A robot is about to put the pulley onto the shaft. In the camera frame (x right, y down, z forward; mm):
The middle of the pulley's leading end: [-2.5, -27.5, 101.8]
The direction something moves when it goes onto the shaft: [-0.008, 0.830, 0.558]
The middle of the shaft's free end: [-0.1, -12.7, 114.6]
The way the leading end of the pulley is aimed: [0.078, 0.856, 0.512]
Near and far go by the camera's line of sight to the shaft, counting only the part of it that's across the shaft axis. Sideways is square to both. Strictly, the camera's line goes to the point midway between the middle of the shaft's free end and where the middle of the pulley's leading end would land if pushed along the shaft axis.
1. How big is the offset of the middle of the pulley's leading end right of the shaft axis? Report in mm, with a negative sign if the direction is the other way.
-2.6

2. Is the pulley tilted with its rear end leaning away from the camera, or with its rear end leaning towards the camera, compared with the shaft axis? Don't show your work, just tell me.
Away

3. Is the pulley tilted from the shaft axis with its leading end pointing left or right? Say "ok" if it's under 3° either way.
Right

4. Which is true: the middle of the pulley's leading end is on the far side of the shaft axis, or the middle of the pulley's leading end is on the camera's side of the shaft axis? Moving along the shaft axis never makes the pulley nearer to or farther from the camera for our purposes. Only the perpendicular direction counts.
Camera's side
